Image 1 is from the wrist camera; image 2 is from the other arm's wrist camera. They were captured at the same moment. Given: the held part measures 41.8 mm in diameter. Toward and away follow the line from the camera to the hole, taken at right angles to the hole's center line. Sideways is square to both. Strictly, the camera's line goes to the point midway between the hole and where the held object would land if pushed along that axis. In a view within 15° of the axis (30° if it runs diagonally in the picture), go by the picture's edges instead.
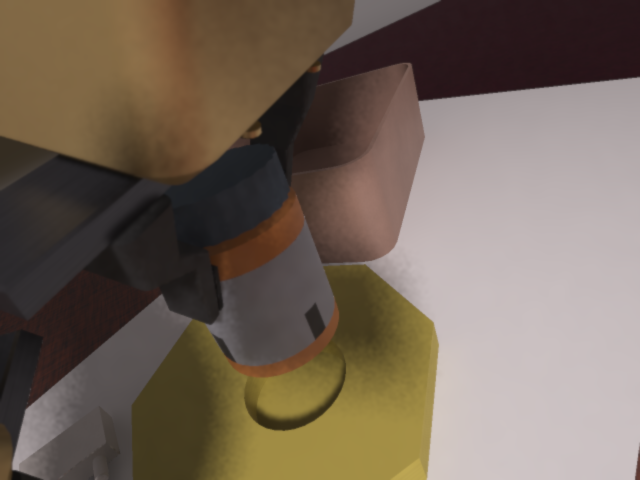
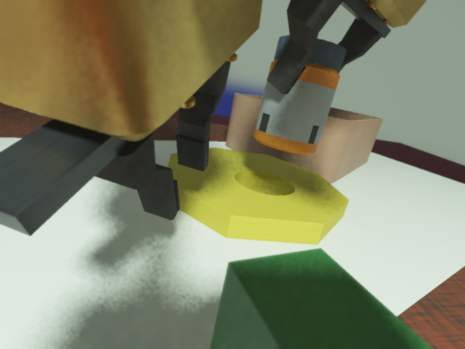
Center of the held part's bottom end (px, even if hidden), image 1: (283, 330)
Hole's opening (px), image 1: (294, 377)
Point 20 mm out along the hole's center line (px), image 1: (275, 345)
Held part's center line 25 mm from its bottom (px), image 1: (257, 276)
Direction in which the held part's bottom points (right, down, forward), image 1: [0.30, 0.83, 0.48]
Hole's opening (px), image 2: (264, 181)
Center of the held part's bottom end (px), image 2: (283, 145)
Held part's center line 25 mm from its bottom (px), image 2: (294, 107)
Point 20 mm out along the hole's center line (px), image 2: (271, 155)
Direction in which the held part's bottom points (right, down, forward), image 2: [-0.21, 0.93, 0.30]
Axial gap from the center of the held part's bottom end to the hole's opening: 29.2 mm
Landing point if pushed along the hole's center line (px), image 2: (273, 185)
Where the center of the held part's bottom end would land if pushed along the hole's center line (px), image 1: (310, 379)
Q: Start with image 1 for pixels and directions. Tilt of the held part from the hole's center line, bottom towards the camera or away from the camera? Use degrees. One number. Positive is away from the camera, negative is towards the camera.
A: -2.1
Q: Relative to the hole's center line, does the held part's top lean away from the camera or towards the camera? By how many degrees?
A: 2.1° away
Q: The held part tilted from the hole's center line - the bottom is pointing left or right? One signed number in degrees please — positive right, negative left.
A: -2.5
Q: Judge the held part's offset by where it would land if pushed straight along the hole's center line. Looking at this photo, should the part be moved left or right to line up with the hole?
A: It should be moved left.
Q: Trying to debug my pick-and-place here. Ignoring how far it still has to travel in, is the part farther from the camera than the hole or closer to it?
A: Closer
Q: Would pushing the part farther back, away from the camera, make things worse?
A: No
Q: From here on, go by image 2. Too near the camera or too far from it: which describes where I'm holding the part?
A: Too near the camera.
